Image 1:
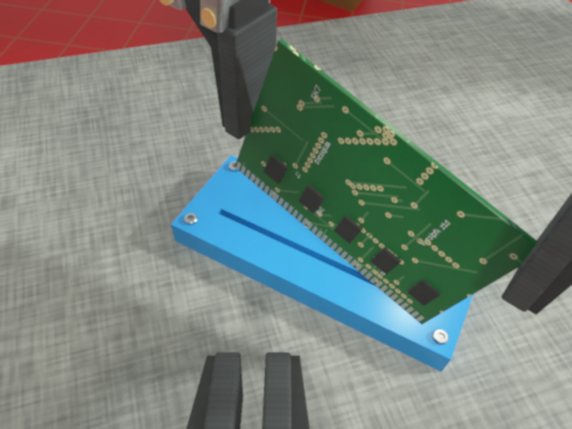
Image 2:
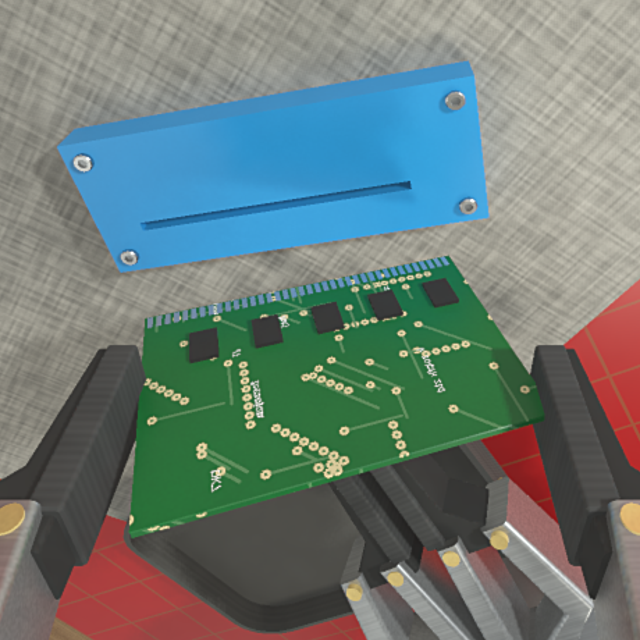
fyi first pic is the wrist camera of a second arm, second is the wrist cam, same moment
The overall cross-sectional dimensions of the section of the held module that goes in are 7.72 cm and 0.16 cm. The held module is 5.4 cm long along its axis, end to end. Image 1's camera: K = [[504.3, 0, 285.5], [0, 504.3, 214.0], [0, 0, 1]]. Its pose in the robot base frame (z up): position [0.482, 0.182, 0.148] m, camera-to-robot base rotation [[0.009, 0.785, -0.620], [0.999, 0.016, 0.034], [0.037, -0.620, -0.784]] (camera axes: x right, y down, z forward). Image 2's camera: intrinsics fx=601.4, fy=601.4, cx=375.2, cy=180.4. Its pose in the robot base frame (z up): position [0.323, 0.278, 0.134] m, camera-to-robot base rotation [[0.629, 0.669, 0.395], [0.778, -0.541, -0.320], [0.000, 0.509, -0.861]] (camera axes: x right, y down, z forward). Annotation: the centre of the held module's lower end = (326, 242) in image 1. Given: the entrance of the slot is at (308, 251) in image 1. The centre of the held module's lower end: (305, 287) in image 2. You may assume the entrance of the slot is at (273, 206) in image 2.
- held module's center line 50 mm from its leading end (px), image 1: (399, 150)
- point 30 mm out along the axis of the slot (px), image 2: (254, 275)
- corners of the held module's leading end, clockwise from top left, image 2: (152, 316), (442, 256), (442, 260), (153, 321)
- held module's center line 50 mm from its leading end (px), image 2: (354, 452)
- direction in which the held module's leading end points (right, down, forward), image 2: [-0.28, -0.45, 0.85]
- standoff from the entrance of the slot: 25.0 mm
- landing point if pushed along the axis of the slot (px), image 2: (314, 229)
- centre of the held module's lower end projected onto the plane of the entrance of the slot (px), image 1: (319, 282)
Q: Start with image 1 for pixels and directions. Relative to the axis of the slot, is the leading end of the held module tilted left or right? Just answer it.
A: left
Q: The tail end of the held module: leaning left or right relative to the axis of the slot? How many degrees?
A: right, 15 degrees
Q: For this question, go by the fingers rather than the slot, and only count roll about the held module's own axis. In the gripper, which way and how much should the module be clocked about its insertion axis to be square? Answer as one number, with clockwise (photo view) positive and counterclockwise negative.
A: 2°
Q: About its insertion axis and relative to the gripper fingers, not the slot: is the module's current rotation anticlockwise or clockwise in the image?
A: anticlockwise
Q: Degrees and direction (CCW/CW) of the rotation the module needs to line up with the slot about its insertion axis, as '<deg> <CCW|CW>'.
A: 8 CCW
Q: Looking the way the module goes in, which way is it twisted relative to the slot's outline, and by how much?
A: Clockwise, 8°
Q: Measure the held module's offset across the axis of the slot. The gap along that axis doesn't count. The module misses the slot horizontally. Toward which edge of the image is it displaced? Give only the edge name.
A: right
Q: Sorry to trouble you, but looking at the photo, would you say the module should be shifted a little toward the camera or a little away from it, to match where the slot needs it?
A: away
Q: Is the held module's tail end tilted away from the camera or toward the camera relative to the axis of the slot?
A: toward
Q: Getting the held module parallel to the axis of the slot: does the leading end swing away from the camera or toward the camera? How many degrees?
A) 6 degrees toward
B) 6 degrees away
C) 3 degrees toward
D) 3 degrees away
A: A
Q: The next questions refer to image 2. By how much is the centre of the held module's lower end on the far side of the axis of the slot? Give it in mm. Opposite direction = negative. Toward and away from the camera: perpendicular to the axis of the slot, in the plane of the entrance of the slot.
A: 5.2
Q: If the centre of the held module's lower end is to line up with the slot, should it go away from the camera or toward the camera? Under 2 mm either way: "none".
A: toward
